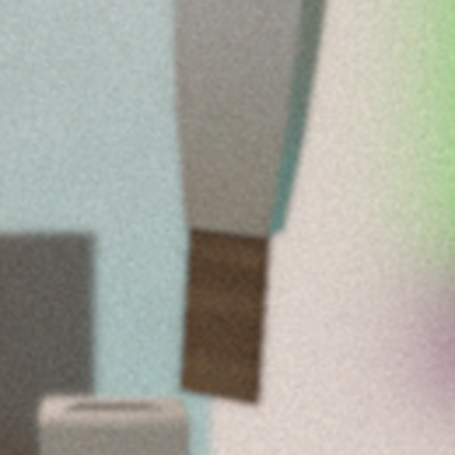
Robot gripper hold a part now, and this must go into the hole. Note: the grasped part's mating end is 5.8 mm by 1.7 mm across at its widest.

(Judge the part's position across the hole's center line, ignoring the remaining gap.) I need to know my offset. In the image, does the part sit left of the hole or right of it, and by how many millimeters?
Right of it, 6.9 mm
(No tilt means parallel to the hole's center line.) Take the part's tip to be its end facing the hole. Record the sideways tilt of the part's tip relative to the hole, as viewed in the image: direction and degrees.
Left, 2.5°
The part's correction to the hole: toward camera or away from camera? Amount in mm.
Toward camera, 2.0 mm.
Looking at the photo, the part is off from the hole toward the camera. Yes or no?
No
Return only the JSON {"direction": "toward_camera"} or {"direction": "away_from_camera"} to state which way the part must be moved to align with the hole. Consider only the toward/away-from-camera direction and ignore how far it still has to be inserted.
{"direction": "toward_camera"}
